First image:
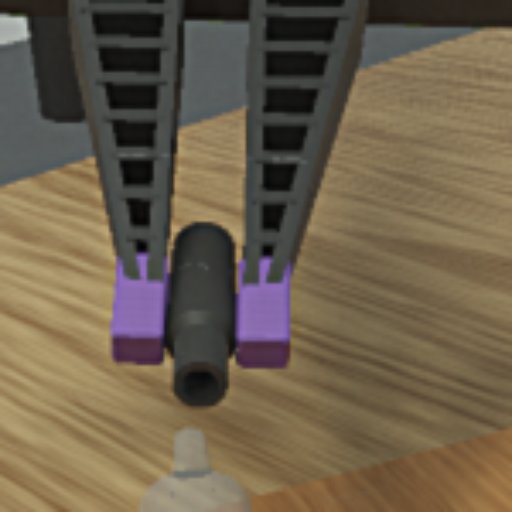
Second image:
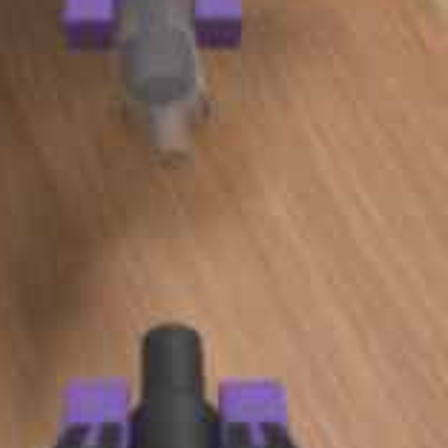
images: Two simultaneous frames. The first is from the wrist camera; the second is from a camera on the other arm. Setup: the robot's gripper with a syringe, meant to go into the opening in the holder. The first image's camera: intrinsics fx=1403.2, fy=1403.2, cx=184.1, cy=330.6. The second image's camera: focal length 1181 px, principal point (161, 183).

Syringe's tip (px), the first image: (190, 441)
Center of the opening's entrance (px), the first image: (200, 385)
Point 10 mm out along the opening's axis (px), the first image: (198, 423)
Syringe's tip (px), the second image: (173, 160)
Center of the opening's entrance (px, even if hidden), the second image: (171, 343)
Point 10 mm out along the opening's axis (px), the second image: (170, 289)
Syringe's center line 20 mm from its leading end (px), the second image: (162, 88)
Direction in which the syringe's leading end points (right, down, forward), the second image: [0.08, 0.60, -0.80]
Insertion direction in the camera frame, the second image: [0.02, 0.67, -0.74]
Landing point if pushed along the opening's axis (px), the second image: (178, 297)
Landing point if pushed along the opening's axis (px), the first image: (194, 332)
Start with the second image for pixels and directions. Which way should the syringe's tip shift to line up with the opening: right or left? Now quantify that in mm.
1 mm left
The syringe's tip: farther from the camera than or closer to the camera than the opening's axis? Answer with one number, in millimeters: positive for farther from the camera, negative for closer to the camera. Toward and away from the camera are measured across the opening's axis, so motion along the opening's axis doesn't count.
-9
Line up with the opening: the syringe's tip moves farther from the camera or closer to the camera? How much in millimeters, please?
9 mm farther
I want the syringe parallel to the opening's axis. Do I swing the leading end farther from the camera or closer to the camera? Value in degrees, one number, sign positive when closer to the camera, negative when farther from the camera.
-5.1
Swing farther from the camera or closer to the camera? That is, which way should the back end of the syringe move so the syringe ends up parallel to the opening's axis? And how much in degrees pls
5.1° closer
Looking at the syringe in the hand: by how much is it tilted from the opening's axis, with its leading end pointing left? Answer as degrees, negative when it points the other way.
-3.8
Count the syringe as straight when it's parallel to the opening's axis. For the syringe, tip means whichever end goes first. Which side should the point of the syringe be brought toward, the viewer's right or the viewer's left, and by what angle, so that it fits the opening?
The viewer's left, 3.8°
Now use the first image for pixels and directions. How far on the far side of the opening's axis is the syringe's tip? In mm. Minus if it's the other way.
-9
